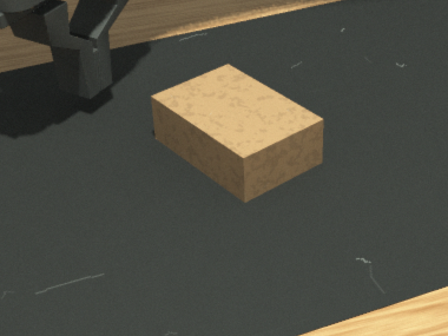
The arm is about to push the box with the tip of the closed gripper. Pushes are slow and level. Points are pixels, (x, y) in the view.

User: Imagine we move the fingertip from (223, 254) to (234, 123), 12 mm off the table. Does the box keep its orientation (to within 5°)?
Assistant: No
